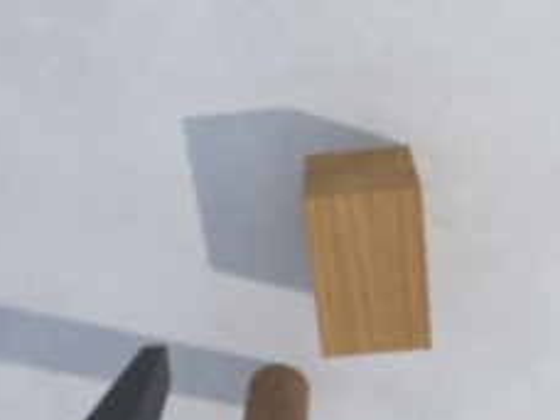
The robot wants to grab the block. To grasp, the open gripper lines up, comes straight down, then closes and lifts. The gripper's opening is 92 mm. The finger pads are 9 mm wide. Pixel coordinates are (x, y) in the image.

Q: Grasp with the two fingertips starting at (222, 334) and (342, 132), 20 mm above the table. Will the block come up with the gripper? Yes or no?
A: No
